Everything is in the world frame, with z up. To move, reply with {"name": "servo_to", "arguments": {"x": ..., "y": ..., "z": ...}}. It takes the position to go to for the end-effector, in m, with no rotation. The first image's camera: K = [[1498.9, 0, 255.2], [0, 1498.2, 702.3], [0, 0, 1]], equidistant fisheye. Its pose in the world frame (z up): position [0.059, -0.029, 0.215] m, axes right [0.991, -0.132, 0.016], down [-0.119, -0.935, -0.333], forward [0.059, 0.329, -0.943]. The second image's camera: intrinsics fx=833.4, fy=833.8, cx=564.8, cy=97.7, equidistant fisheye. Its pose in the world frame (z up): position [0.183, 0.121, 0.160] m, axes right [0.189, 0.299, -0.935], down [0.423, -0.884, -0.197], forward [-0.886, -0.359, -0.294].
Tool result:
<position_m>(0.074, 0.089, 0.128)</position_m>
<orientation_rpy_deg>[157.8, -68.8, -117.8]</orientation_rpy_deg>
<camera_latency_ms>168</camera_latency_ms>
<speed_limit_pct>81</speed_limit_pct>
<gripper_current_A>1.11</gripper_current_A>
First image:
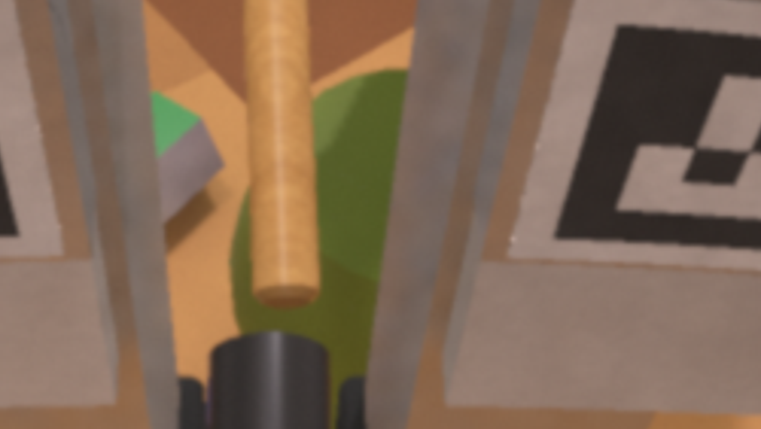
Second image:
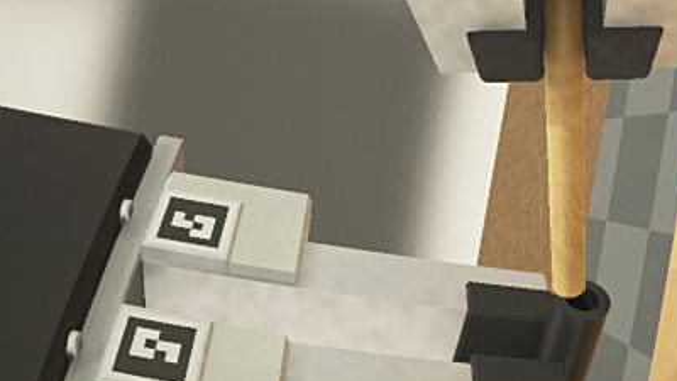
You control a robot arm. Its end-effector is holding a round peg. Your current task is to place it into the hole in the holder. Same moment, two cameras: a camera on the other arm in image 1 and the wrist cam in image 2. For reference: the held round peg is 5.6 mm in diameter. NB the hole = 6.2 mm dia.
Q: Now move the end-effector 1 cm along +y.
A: {"name": "servo_to", "arguments": {"x": 0.074, "y": 0.099, "z": 0.128}}
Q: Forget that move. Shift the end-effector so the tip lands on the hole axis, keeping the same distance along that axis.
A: {"name": "servo_to", "arguments": {"x": 0.073, "y": 0.090, "z": 0.125}}
